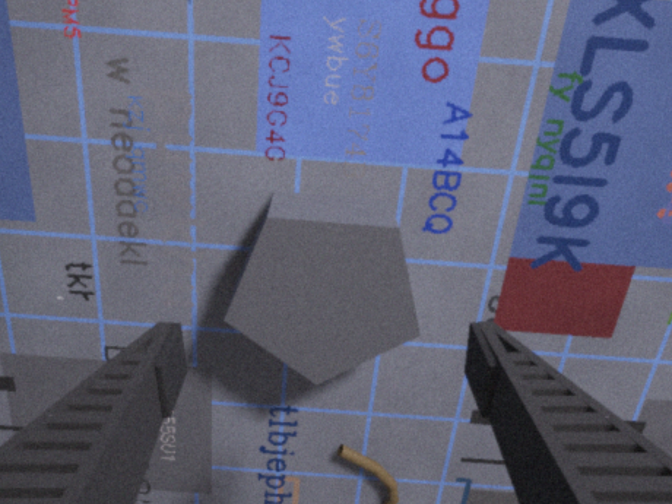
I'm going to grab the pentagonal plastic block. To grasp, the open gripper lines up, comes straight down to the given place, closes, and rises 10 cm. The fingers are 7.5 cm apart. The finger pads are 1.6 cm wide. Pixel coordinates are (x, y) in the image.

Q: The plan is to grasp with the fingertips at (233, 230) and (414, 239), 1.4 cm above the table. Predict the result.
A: It's held firmly, and lifts cleanly.
